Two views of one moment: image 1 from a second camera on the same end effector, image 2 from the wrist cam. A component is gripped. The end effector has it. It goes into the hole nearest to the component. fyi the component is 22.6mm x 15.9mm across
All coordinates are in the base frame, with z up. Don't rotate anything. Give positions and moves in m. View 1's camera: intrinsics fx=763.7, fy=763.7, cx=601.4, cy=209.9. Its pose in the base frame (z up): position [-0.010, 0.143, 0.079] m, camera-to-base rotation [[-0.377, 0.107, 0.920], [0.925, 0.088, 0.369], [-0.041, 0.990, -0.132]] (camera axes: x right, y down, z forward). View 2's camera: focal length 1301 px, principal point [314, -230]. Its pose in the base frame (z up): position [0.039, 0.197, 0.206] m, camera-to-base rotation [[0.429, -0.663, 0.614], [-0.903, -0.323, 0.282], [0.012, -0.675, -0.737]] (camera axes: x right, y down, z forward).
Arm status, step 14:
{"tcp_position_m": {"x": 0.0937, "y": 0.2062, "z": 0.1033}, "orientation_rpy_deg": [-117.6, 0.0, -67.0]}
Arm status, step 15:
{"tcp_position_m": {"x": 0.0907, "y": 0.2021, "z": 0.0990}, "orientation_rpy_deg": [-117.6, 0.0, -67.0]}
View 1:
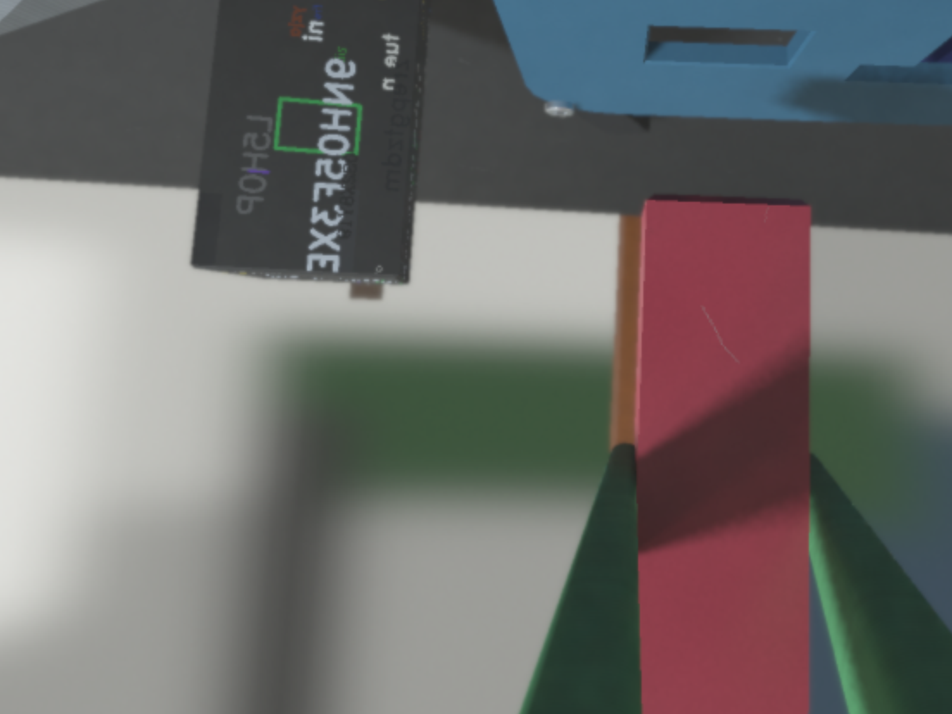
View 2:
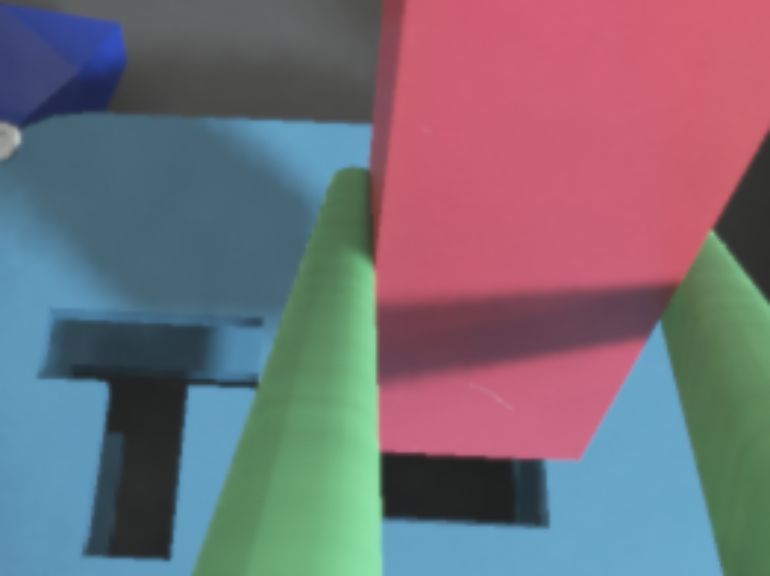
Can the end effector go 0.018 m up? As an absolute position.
{"x": 0.0907, "y": 0.2021, "z": 0.1170}
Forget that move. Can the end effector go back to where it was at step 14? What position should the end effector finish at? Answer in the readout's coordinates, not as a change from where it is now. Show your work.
Now at {"x": 0.0907, "y": 0.2021, "z": 0.0990}
Move by {"x": 0.0030, "y": 0.0041, "z": 0.0043}
x: 0.0907 + 0.0030 = 0.0937
y: 0.2021 + 0.0041 = 0.2062
z: 0.0990 + 0.0043 = 0.1033
=> {"x": 0.0937, "y": 0.2062, "z": 0.1033}
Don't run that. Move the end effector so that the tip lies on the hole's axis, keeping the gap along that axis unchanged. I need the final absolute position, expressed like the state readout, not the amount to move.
{"x": 0.0907, "y": 0.2020, "z": 0.0990}
